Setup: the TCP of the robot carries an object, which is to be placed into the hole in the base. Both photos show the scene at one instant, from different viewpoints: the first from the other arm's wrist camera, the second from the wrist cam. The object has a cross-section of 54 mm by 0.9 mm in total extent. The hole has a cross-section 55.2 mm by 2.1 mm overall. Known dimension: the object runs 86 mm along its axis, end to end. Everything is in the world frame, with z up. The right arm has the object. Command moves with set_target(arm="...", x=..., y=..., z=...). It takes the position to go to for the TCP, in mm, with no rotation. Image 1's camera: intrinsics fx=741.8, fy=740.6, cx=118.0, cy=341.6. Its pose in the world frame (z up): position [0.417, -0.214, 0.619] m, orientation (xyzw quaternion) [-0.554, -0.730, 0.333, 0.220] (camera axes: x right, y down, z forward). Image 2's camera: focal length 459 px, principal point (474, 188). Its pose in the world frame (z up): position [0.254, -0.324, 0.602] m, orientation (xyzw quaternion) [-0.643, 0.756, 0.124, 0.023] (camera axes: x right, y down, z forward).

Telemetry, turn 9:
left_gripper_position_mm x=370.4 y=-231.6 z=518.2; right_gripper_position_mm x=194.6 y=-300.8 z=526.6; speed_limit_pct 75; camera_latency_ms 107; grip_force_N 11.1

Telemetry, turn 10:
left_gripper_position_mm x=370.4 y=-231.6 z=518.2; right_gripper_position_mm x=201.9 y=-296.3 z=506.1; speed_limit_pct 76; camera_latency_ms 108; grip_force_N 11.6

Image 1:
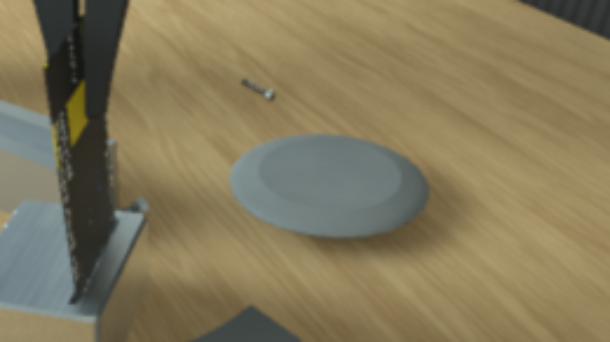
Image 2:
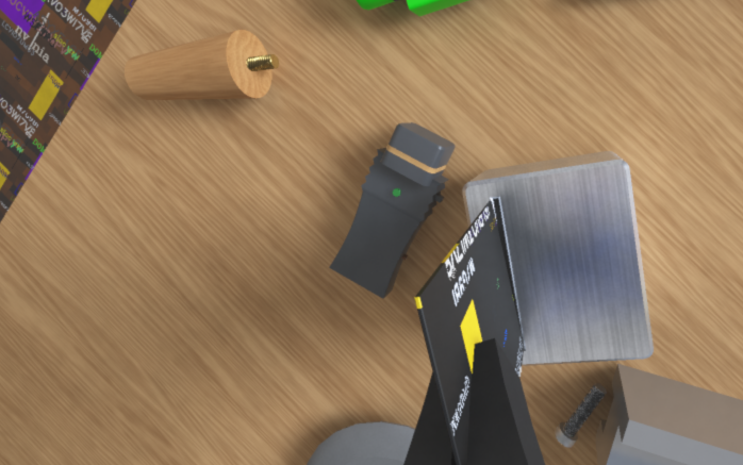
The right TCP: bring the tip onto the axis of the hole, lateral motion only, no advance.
set_target(arm="right", x=201.6, y=-296.8, z=506.1)
